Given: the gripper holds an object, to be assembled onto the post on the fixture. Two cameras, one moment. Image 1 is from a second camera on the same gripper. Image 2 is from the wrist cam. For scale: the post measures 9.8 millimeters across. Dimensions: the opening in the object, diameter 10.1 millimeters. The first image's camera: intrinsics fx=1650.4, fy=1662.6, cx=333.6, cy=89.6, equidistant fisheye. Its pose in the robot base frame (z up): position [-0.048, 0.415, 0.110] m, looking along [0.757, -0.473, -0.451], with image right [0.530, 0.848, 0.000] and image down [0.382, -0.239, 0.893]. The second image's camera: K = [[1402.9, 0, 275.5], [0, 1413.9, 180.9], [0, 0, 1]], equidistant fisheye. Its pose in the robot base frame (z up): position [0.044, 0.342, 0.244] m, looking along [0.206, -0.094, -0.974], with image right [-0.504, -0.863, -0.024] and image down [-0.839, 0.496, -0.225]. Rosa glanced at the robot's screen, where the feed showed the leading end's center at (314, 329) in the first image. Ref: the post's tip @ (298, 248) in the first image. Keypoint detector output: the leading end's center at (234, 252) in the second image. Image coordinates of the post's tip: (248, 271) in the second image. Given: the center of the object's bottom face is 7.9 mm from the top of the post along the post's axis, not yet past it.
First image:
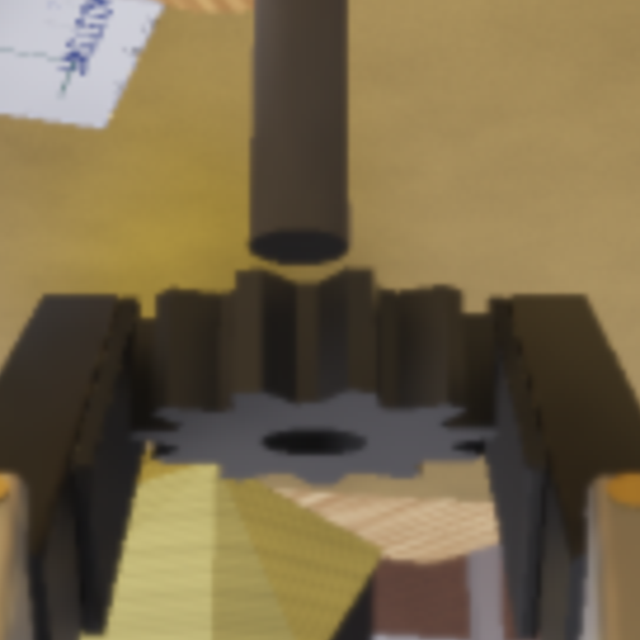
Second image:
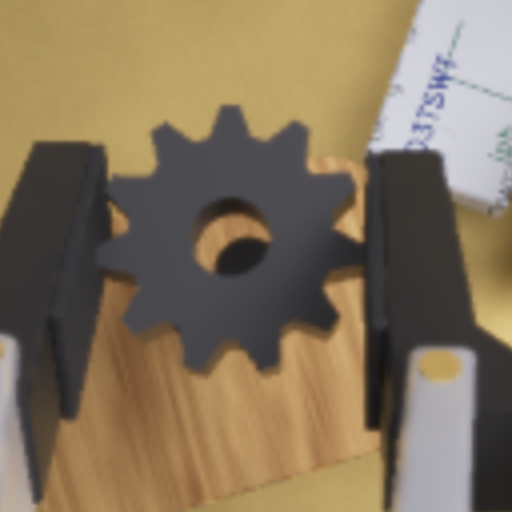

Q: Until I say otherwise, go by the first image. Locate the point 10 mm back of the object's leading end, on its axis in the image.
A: (313, 431)

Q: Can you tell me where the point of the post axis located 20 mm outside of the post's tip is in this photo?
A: (297, 450)

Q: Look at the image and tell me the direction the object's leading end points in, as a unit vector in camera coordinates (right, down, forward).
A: [0.00, -0.89, 0.45]

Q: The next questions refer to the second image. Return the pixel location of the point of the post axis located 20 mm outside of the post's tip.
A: (241, 244)

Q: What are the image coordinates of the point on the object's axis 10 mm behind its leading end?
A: (230, 238)

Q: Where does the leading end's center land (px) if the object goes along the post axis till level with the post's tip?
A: (237, 262)

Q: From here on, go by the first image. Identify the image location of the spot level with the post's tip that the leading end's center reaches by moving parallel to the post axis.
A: (314, 252)

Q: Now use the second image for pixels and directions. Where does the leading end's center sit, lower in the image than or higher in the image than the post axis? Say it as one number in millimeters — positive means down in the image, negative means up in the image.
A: -1

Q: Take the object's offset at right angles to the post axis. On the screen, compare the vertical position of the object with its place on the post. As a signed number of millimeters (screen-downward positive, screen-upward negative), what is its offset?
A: -1 mm
